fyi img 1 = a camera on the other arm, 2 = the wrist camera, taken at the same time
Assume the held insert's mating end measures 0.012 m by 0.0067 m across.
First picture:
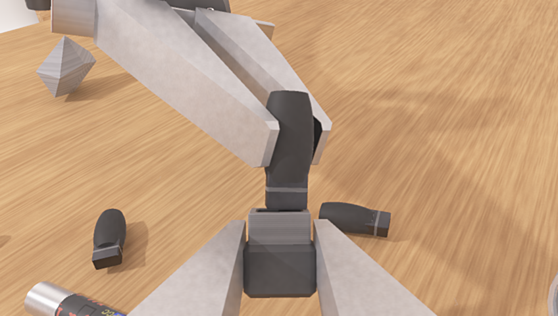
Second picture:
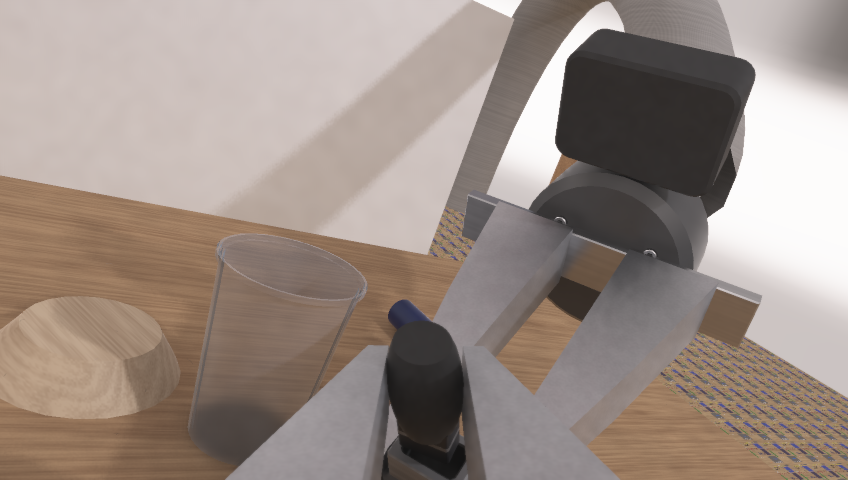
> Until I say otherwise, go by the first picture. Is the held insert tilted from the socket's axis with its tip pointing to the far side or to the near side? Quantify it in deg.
0 deg
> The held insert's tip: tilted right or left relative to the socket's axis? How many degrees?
2 deg left
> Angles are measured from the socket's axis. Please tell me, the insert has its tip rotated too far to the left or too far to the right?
Too far to the left.
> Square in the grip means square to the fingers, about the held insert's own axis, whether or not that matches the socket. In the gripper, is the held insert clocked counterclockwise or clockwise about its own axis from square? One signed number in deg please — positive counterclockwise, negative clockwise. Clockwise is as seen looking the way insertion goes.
-25
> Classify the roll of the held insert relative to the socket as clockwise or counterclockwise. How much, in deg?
7 deg counterclockwise
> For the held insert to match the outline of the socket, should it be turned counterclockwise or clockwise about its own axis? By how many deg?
7 deg clockwise
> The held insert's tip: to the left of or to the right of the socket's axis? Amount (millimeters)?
1.9 mm right
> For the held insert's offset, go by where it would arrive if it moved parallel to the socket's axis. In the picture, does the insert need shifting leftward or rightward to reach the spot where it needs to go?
It needs shifting leftward.
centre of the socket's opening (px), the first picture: [279, 210]
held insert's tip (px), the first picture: [285, 208]
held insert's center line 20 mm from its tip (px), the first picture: [287, 140]
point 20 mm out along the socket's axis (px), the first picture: [278, 142]
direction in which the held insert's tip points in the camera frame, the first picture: [-0.03, 1.00, 0.00]
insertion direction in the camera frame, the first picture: [0.01, 1.00, 0.00]
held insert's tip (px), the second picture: [429, 442]
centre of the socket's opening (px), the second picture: [435, 450]
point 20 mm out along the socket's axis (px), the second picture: [435, 397]
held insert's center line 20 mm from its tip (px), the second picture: [425, 387]
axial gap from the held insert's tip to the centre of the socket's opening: 0.6 mm
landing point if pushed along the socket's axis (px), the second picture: [429, 444]
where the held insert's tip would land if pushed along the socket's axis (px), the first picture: [285, 210]
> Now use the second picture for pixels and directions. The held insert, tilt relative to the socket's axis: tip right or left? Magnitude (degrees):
2 deg right
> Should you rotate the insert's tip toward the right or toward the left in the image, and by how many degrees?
Toward the left, 2°
